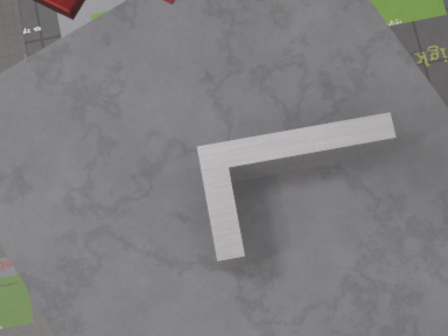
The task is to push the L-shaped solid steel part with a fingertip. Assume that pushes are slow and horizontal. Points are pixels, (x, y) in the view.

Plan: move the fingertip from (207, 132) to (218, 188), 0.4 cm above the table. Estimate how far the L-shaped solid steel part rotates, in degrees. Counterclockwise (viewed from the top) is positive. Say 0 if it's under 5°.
20

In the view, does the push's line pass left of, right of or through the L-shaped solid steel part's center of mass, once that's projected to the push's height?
Left of it

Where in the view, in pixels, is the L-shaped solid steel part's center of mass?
(273, 172)

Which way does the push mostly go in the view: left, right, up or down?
down
